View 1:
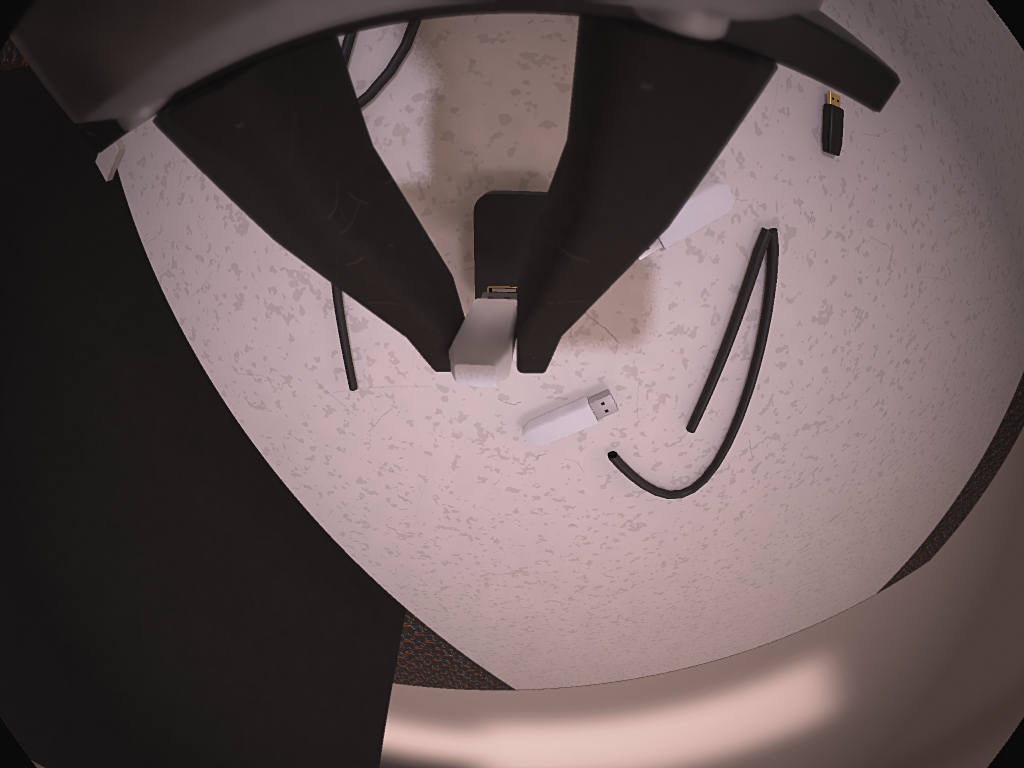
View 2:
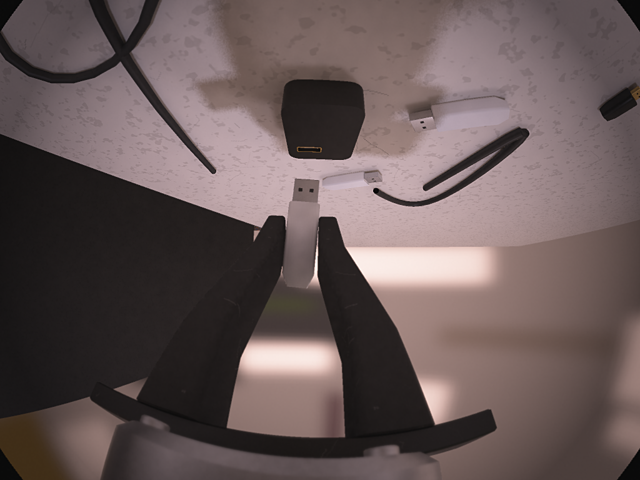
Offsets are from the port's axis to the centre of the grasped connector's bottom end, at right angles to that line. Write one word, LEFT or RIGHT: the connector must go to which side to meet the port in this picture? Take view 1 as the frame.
RIGHT
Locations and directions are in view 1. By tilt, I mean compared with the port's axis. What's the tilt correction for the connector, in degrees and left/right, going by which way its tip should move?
4° left
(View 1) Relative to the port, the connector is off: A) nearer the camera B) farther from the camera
A
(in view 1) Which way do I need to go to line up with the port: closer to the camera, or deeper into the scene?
Deeper into the scene.
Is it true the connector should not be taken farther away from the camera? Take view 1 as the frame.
No
